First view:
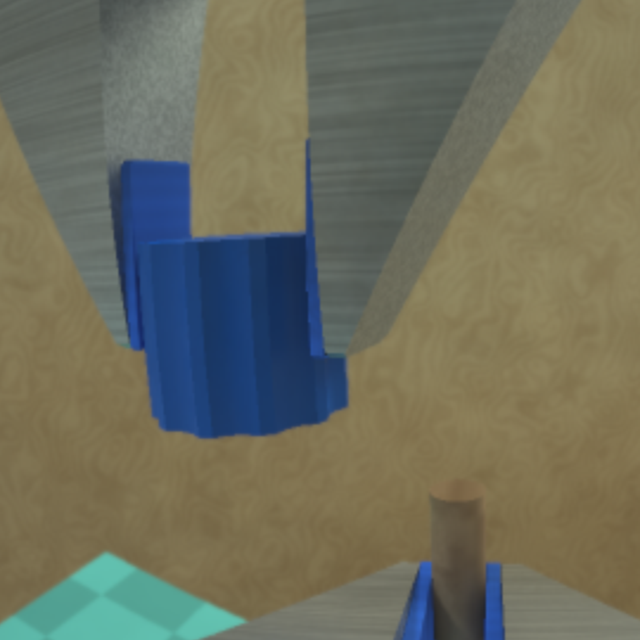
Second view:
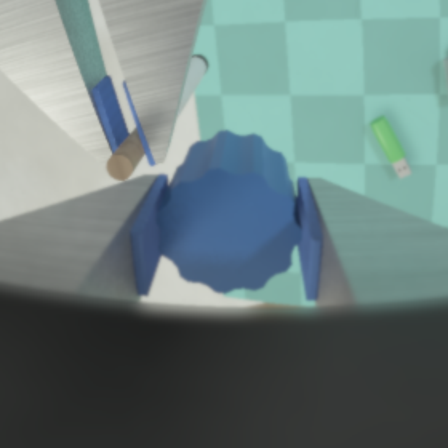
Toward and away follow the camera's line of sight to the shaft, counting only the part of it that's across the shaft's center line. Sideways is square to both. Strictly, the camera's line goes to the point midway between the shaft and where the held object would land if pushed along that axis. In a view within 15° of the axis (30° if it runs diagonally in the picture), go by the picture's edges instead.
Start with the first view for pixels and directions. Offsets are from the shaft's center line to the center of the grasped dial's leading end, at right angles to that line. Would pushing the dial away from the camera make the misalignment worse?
Yes
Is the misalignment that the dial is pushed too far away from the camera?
Yes
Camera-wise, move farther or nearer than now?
Nearer
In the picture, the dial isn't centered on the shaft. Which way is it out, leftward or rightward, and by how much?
Leftward, 20.4 mm
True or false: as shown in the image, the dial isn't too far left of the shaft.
False
